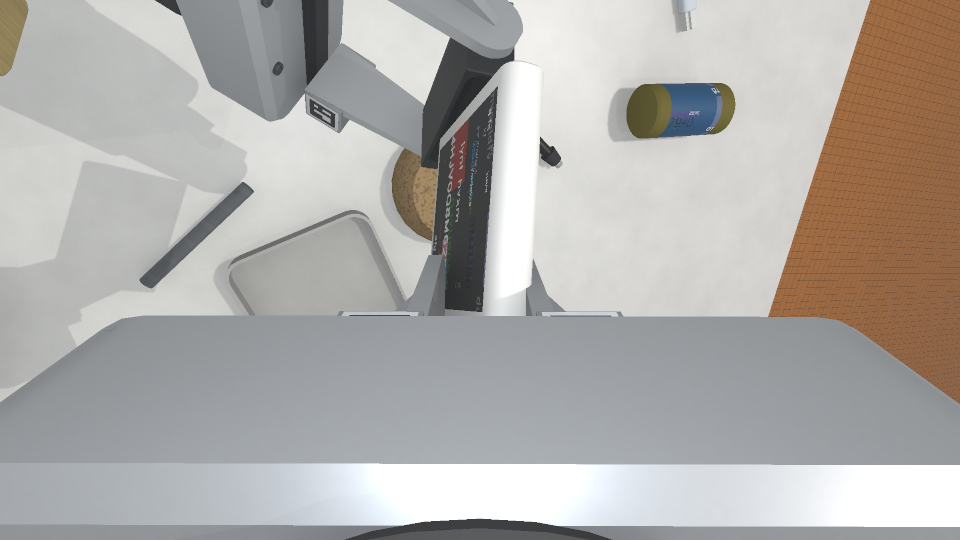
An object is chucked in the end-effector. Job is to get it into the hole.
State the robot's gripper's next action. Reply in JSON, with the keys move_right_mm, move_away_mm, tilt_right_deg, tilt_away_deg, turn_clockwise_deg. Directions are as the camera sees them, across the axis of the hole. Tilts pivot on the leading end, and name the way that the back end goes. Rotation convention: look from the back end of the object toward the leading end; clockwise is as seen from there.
{"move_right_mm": -7.7, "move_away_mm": 24.8, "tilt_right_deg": 4, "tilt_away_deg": -8, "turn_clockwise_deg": -3}
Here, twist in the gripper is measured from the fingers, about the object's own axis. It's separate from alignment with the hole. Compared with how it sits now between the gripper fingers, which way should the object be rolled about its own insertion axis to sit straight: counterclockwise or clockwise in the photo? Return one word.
counterclockwise
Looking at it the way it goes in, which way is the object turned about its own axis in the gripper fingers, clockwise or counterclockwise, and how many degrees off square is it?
21° clockwise
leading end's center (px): x=482, y=111
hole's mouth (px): x=459, y=131
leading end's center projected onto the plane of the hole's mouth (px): x=482, y=90
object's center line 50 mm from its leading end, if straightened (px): x=482, y=268
